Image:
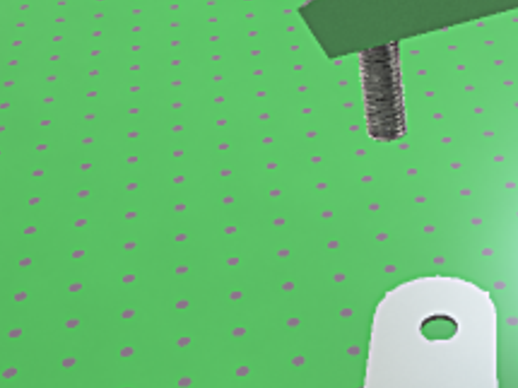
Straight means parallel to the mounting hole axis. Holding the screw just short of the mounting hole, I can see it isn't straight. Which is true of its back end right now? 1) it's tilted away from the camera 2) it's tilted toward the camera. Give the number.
1
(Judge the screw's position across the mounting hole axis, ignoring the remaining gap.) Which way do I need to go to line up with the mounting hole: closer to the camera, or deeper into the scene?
Closer to the camera.
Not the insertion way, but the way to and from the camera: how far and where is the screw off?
3.8 mm too far from the camera
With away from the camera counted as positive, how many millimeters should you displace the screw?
-3.8 mm
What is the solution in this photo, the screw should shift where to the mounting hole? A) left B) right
B
